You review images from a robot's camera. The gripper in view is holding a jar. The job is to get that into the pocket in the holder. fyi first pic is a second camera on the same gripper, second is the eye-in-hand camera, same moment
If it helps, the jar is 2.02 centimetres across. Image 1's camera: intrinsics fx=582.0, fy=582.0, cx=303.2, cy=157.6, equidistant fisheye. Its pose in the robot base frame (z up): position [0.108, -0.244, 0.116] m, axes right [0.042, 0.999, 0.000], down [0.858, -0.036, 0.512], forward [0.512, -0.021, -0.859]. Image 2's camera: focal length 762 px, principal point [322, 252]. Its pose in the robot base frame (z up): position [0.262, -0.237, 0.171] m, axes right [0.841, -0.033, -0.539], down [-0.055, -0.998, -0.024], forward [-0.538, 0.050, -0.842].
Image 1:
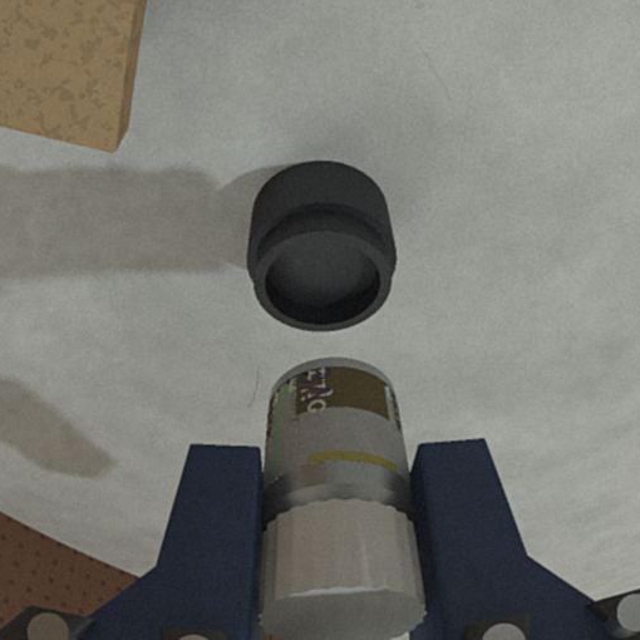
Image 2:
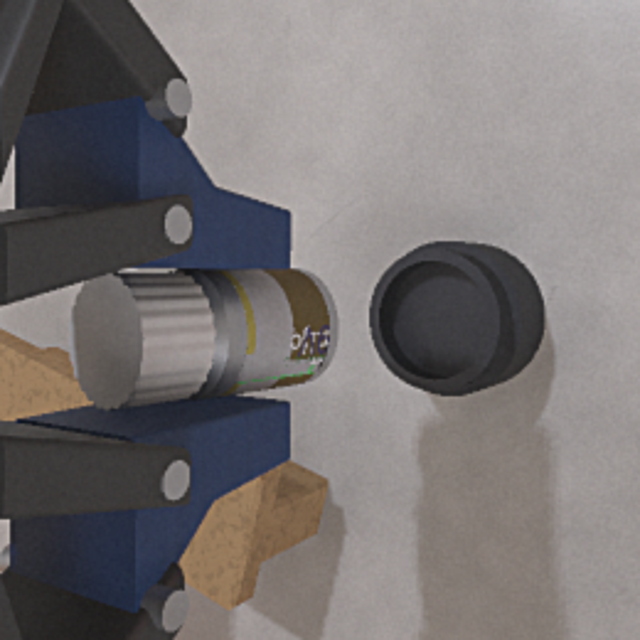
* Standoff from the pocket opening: 35.2 mm
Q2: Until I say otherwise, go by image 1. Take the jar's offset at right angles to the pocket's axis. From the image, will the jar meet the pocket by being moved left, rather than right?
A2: Yes
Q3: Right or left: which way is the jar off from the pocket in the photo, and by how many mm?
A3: Right, 0.9 mm
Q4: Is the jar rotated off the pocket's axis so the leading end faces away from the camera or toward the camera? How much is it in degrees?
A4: Away, 10°
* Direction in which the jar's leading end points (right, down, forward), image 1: [0.01, -0.35, 0.94]
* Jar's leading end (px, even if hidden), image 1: [332, 395]
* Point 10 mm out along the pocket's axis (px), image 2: [410, 322]
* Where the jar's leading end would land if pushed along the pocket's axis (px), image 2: [395, 316]
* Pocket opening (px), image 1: [322, 285]
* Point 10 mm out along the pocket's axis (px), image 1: [323, 319]
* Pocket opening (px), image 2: [431, 319]
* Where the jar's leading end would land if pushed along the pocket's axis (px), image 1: [325, 256]
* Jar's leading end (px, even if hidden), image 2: [303, 325]
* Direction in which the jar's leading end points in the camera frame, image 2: [0.68, 0.02, 0.73]
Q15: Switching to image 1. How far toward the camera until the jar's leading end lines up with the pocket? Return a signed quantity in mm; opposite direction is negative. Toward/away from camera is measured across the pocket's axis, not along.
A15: -8.4
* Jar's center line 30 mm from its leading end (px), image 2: [162, 335]
